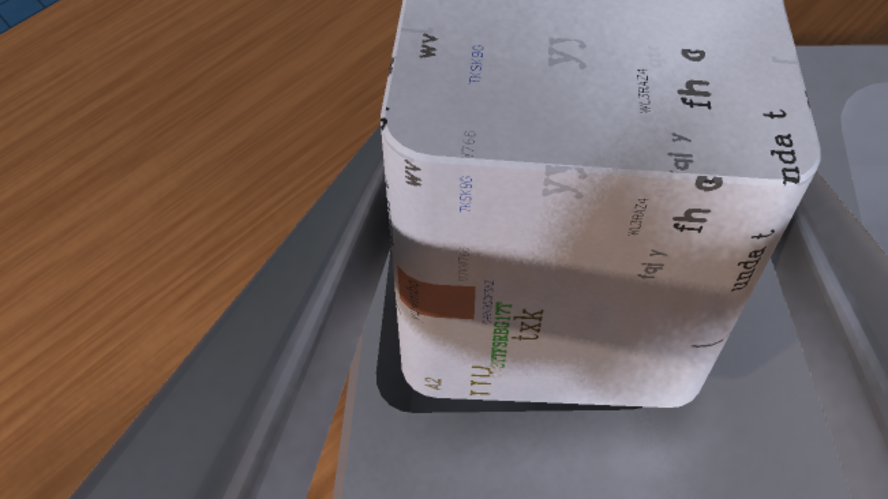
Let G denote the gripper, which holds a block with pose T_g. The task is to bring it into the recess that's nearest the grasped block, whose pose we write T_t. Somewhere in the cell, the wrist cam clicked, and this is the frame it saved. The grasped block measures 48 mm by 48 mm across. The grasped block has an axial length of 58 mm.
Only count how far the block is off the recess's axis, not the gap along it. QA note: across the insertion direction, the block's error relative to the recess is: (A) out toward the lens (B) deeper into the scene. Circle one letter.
A
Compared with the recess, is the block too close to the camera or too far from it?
Too close
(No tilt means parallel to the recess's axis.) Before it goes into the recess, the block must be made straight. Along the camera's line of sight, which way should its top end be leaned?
Toward the camera
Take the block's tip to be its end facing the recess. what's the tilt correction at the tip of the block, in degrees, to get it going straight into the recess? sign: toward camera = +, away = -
-7°
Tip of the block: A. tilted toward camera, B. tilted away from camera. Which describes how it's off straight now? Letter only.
A
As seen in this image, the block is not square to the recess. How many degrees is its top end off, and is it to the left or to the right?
8 degrees, to the right
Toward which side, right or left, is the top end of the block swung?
right
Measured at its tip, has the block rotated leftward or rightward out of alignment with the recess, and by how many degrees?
Leftward, 8°
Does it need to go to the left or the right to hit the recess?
left
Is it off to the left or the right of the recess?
right
